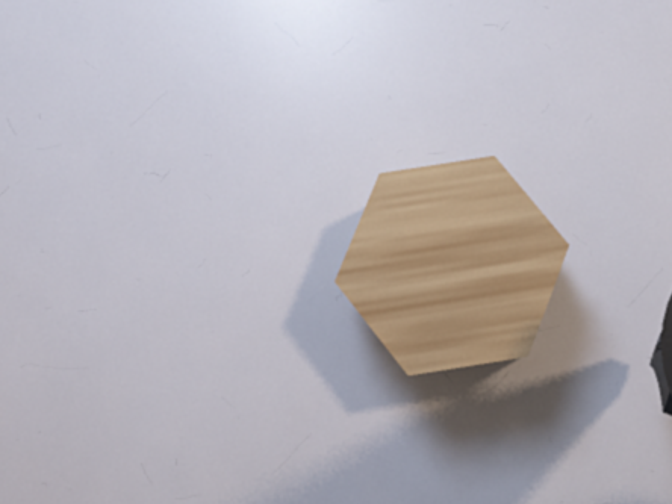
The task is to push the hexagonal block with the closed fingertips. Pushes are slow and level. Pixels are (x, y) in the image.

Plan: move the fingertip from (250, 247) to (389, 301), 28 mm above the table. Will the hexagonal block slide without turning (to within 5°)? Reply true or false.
false

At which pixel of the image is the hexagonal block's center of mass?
(453, 269)

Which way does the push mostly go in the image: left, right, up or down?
right
